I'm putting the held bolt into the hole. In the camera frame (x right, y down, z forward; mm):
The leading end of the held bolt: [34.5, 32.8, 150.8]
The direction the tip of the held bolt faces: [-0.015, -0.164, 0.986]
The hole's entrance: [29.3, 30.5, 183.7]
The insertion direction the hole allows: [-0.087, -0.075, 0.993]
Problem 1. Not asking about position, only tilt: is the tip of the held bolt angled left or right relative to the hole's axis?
Right

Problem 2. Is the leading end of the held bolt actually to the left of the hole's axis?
No

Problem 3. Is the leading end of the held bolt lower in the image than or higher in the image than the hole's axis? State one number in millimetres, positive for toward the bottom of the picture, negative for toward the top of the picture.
-0.2

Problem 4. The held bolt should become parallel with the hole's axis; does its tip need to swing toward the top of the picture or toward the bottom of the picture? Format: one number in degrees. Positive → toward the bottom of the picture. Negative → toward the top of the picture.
5
